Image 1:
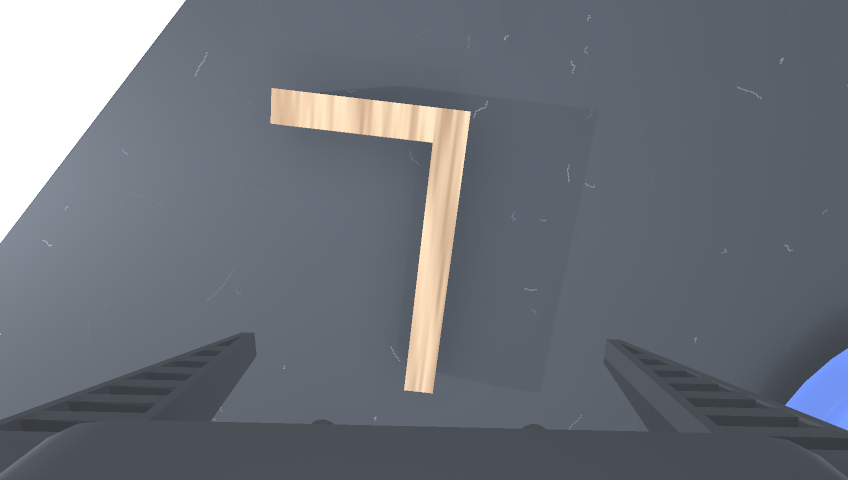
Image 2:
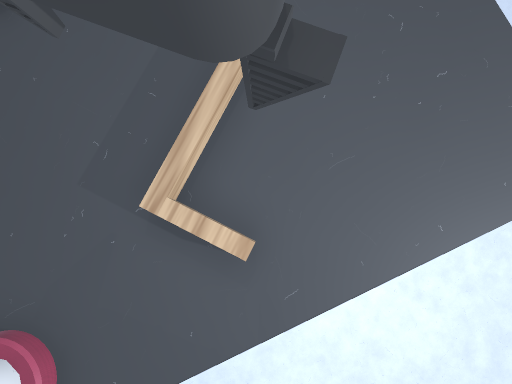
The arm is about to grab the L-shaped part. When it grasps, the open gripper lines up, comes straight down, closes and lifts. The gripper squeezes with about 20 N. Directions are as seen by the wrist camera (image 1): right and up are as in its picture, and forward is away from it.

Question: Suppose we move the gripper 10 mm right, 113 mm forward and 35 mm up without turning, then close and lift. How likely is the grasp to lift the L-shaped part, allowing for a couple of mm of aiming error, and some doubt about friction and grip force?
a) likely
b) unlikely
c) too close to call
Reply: a

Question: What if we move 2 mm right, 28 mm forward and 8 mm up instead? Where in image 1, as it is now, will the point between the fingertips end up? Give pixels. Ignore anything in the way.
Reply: [434, 307]
